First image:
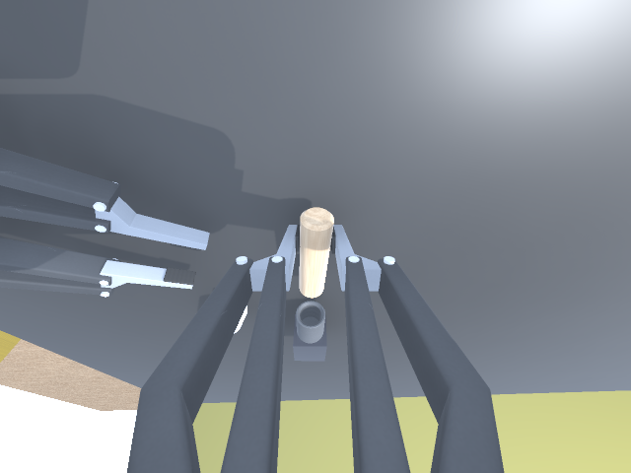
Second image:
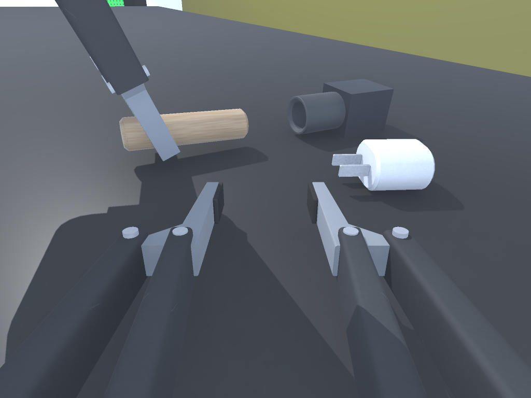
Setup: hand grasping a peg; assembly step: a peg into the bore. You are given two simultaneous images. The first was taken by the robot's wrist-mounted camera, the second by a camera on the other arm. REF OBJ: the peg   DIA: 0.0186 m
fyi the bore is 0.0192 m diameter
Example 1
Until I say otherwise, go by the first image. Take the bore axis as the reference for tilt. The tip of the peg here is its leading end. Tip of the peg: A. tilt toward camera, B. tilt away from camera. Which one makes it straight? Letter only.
A
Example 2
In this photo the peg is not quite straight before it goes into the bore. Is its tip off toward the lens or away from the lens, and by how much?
Away from the lens, 2°
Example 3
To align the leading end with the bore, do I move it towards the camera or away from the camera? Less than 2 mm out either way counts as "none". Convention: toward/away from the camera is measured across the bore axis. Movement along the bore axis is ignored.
none
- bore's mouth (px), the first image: (310, 313)
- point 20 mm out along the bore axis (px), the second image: (271, 119)
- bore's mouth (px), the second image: (296, 115)
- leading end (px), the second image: (243, 123)
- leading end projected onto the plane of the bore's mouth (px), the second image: (296, 115)
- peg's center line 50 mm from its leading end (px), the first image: (315, 244)
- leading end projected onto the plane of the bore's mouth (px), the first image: (310, 313)
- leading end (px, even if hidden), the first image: (311, 288)
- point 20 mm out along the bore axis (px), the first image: (311, 301)
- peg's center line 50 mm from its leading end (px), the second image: (164, 130)
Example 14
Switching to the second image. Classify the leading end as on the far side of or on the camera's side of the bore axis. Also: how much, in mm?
0.0 mm
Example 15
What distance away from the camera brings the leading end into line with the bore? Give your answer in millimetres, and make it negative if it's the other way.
0.0
